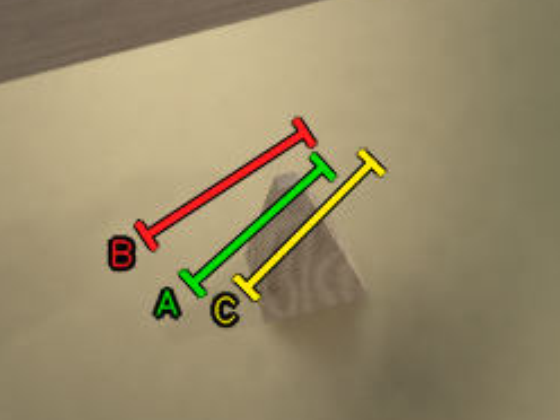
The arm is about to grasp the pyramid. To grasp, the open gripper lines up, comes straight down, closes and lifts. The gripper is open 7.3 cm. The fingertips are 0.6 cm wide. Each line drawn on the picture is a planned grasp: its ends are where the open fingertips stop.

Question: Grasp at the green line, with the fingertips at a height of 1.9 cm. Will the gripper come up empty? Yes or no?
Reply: Yes
